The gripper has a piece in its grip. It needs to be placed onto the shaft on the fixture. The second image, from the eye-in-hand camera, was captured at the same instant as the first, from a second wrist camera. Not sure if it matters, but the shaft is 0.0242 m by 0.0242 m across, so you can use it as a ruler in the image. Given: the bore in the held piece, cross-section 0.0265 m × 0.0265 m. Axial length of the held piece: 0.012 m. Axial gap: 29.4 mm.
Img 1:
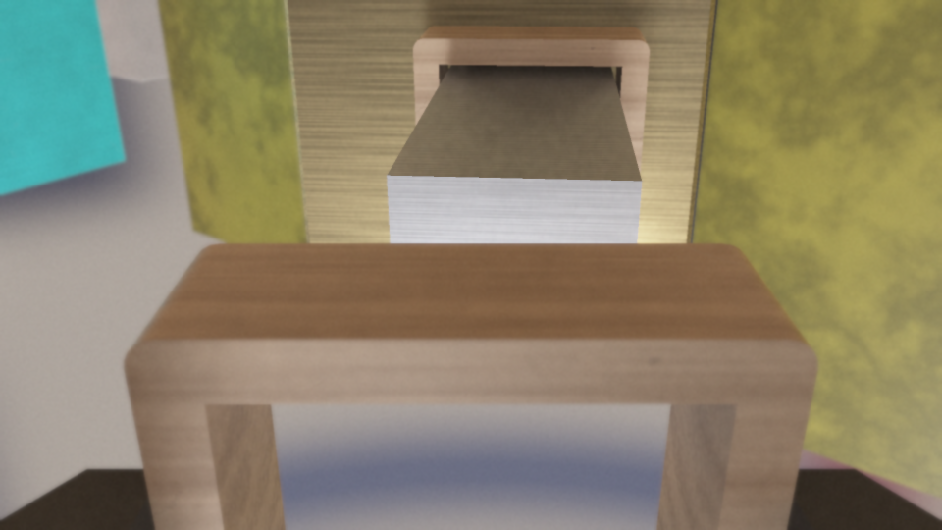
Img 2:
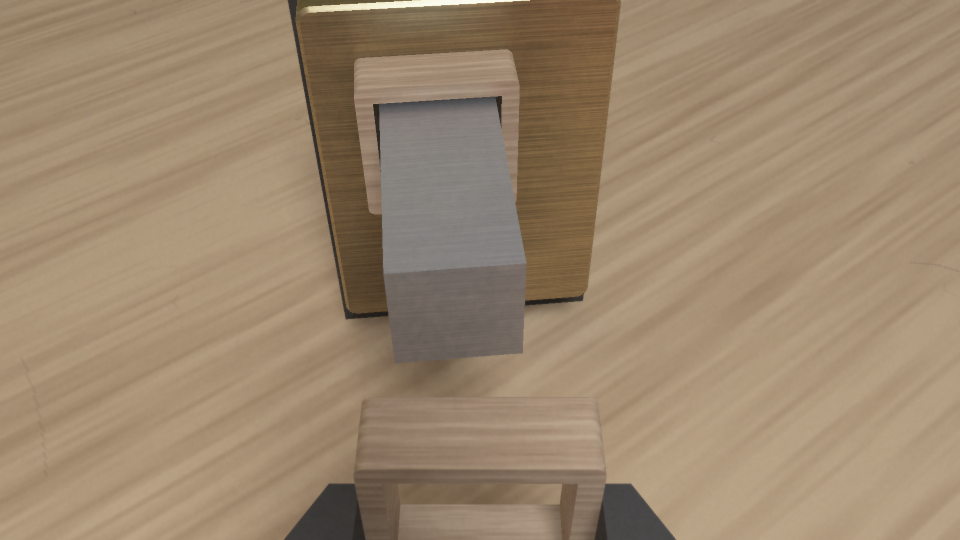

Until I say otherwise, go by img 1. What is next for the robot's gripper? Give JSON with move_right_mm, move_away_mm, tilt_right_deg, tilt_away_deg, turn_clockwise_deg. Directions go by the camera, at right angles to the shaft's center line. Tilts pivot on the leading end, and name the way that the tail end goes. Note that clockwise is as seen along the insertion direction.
{"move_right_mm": 1.3, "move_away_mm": 0.8, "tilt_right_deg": -5, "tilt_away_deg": 0, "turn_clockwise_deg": -1}
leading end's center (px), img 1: [470, 467]
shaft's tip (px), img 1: [511, 292]
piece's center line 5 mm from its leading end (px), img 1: [470, 517]
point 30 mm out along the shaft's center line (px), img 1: [488, 485]
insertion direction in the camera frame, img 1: [0.10, -0.41, 0.91]
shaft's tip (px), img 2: [457, 316]
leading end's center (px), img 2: [479, 460]
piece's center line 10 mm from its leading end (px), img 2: [479, 519]
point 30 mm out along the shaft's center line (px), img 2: [472, 461]
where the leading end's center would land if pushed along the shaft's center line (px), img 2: [464, 318]
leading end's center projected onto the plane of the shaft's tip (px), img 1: [498, 283]
